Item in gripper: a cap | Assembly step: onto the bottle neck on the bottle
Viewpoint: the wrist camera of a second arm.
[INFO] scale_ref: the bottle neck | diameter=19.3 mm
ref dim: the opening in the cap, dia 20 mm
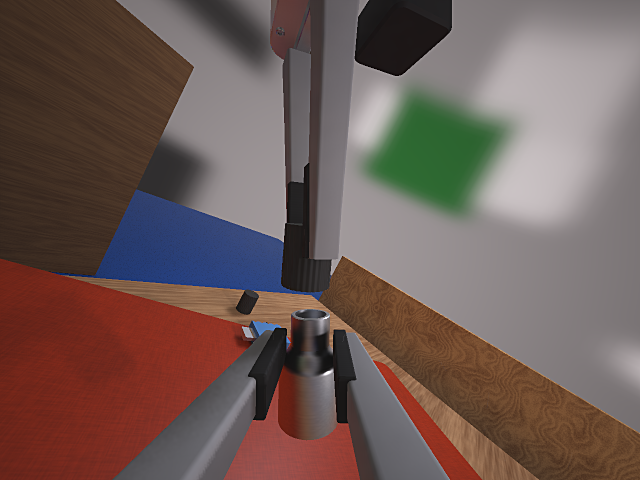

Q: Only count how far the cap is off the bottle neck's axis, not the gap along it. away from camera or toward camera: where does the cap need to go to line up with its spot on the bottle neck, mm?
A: toward camera, 4.8 mm
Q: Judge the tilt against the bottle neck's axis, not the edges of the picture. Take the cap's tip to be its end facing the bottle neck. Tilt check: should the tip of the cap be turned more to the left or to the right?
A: right
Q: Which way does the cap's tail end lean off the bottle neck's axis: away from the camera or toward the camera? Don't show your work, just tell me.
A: toward
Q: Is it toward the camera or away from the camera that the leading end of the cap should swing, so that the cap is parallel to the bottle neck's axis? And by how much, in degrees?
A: toward, 7°
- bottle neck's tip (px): (310, 313)
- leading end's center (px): (305, 284)
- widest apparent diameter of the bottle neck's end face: 39 px
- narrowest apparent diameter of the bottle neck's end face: 11 px
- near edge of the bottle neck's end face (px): (310, 319)
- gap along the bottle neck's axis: 0.0136 m
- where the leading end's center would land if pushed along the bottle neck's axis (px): (304, 311)
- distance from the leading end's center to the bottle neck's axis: 0.0057 m
